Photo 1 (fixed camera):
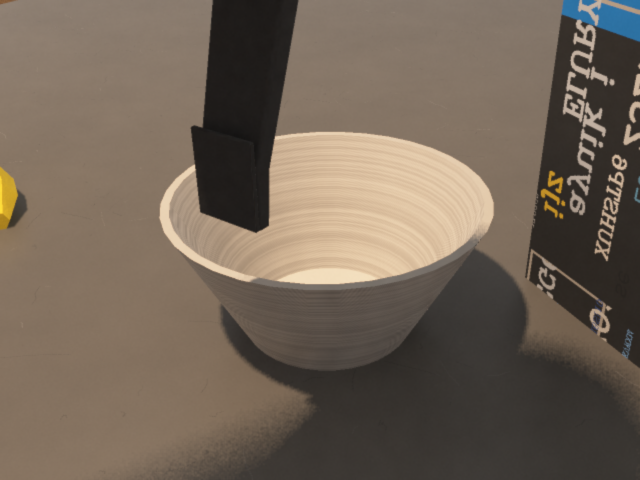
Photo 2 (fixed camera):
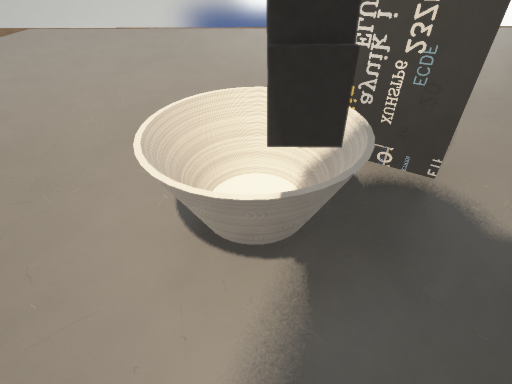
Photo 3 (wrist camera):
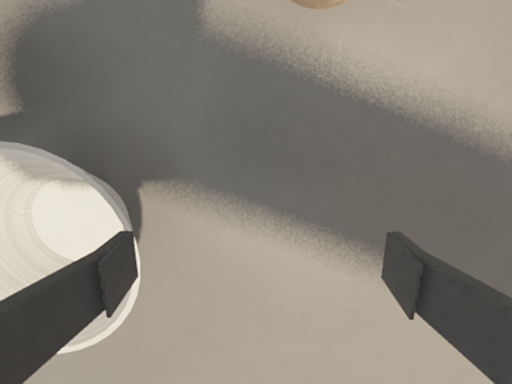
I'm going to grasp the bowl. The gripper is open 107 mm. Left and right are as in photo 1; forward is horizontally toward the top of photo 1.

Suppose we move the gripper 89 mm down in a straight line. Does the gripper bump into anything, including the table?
Yes.
